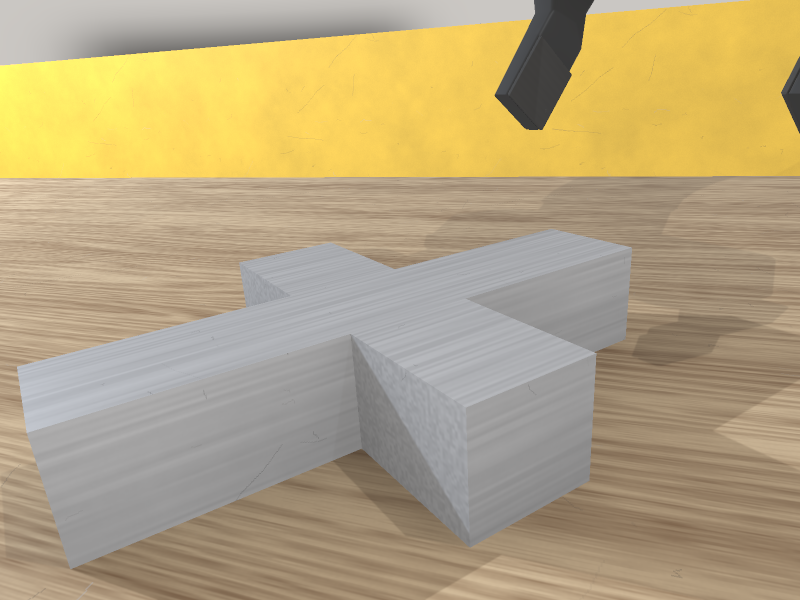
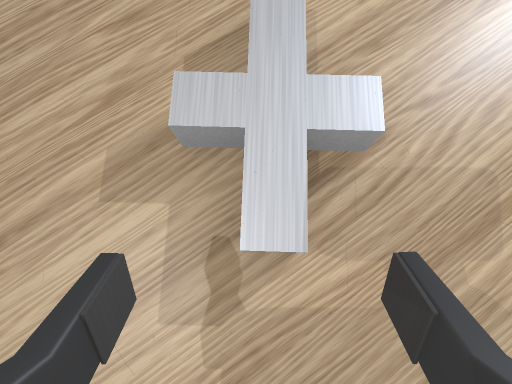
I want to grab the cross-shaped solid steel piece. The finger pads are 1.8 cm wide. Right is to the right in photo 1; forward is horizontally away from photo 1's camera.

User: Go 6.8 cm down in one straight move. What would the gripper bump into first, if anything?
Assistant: The table
